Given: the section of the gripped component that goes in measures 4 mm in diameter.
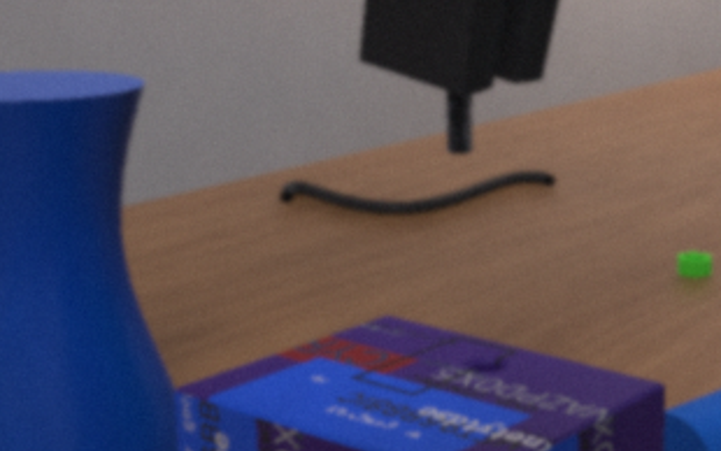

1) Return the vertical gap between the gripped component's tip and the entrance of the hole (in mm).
33.0
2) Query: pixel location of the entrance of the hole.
(486,364)
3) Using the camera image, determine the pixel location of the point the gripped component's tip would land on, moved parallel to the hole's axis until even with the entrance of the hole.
(462,362)
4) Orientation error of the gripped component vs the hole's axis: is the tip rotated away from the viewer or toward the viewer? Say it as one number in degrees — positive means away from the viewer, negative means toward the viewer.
11
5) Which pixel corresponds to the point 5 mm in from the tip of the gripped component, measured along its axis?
(459,118)
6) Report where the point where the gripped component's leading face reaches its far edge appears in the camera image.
(460,145)
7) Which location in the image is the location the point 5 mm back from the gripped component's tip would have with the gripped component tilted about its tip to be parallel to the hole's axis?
(459,116)
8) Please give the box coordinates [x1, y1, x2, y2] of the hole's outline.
[469, 358, 503, 369]
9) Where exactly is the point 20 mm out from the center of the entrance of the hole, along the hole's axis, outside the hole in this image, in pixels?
(485,237)
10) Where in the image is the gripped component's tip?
(460,150)
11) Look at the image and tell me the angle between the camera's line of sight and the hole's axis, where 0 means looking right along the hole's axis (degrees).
70
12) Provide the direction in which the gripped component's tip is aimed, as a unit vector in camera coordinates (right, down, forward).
[-0.06, 0.89, 0.45]
